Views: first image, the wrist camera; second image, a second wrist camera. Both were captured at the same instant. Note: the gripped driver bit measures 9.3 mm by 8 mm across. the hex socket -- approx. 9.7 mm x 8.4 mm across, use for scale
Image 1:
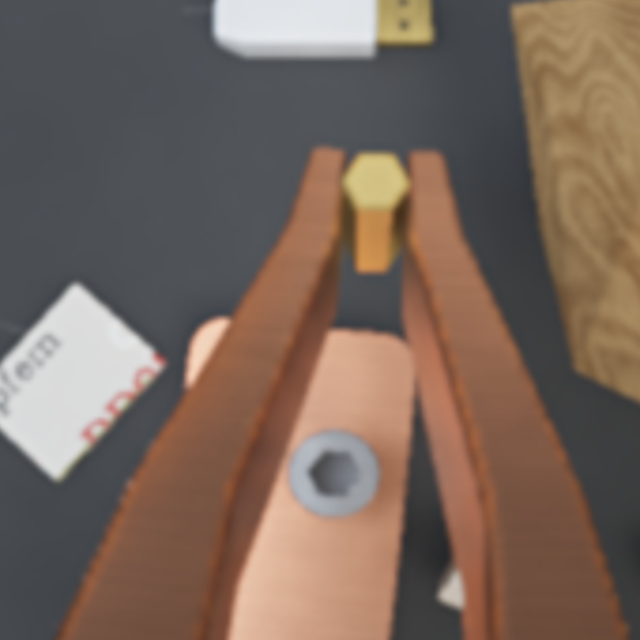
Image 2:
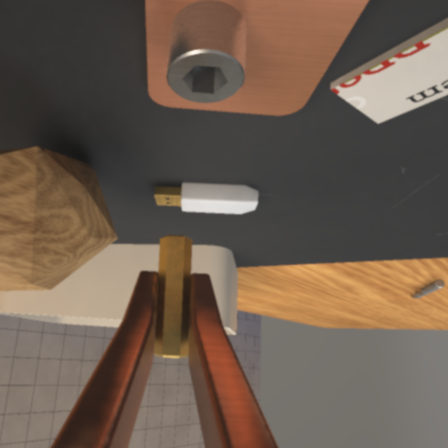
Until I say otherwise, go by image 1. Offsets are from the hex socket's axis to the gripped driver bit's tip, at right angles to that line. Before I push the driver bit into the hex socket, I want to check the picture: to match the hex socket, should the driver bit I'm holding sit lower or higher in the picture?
lower
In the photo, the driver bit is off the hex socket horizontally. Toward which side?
The right side
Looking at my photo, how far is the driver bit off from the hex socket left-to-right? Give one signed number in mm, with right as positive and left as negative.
+7 mm
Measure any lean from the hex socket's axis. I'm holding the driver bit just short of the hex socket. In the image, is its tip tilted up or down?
Down
